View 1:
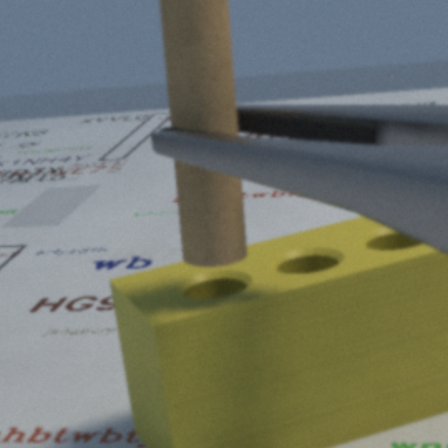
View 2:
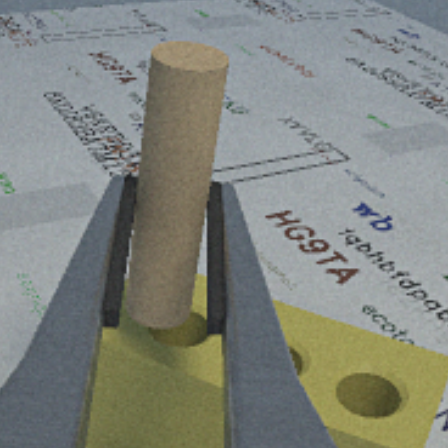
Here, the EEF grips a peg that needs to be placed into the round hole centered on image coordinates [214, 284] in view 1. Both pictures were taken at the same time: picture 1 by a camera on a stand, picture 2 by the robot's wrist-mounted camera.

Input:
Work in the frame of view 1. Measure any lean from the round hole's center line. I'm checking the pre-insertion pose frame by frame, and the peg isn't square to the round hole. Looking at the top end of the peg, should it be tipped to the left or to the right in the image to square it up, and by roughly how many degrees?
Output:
To the left, about 3°
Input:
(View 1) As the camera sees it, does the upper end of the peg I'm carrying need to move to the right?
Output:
No
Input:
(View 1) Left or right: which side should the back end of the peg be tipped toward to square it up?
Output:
Left
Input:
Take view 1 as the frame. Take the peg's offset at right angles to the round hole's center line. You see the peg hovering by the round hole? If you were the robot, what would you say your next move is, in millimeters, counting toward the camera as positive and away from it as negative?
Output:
-8.5 mm
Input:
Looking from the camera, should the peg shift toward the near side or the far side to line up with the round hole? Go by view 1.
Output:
Far side
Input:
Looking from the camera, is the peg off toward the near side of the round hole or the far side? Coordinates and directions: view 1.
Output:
Near side
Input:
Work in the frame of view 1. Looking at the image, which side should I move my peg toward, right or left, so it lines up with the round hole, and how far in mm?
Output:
Left, 1.0 mm
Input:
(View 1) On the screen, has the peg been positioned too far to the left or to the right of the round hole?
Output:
It has been positioned too far to the right.
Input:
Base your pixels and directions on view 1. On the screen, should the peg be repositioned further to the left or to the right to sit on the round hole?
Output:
It should be repositioned further to the left.
